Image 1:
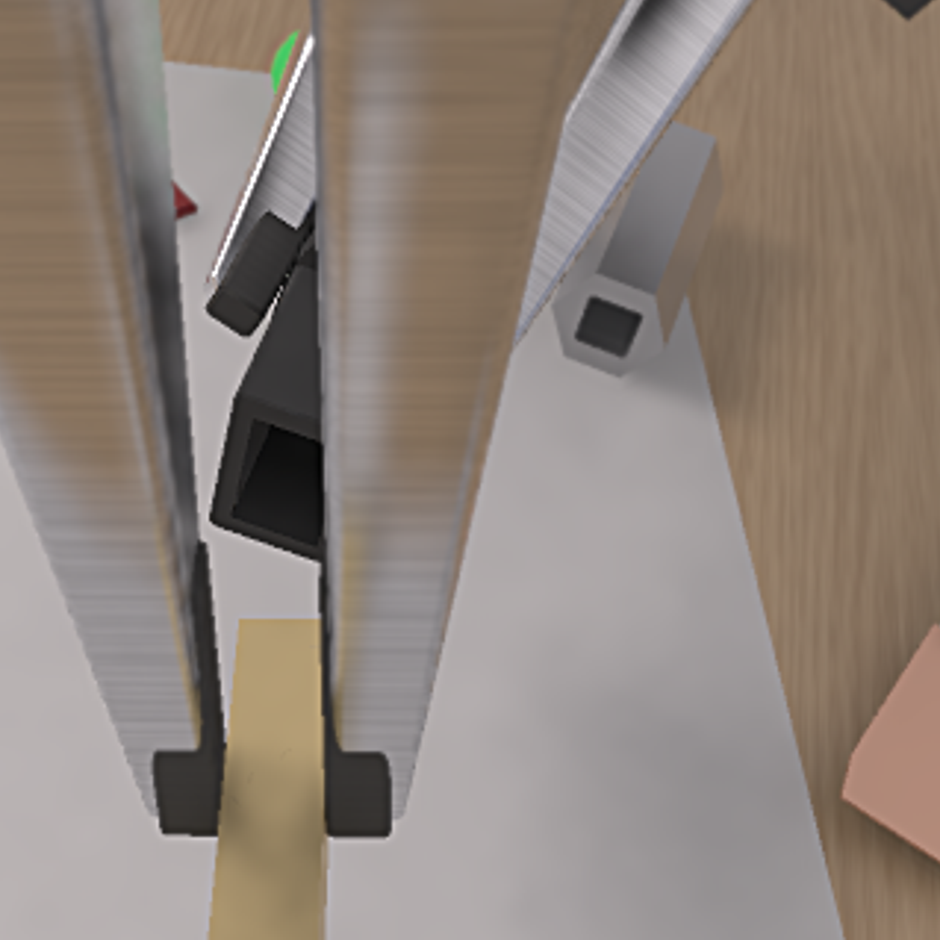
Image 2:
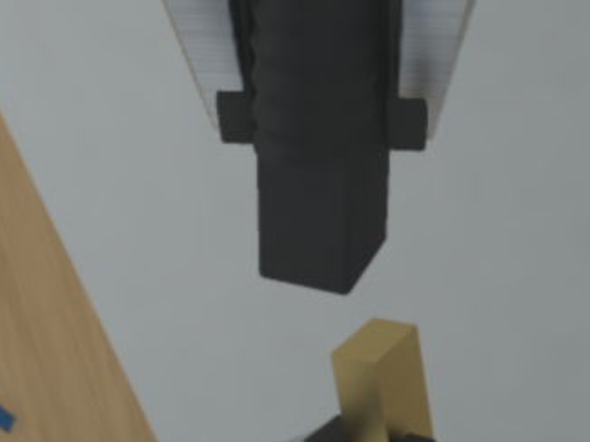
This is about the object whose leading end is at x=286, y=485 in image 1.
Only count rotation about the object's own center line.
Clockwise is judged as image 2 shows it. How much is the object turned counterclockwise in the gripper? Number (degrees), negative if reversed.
-17
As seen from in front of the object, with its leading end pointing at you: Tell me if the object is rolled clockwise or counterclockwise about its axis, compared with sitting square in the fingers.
counterclockwise
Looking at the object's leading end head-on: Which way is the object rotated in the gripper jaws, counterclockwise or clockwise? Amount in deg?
counterclockwise, 17°
